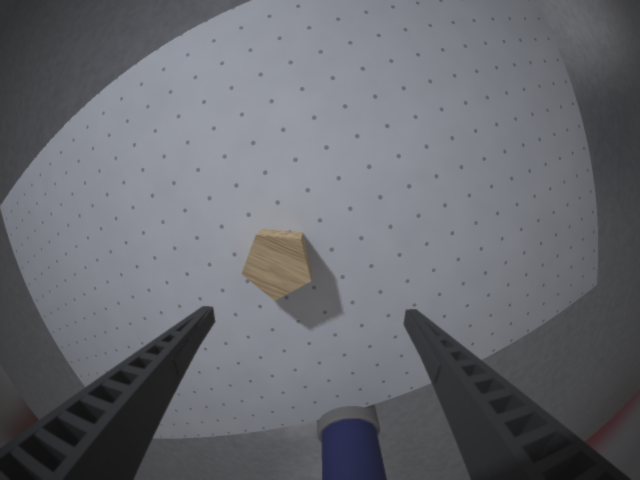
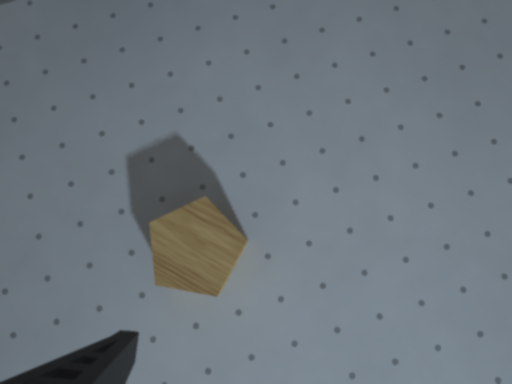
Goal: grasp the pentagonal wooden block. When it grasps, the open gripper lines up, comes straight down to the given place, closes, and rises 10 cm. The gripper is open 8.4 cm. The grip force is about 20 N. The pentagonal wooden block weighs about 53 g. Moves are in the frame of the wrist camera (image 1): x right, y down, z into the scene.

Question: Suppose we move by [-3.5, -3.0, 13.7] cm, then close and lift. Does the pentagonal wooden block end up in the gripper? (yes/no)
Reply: yes
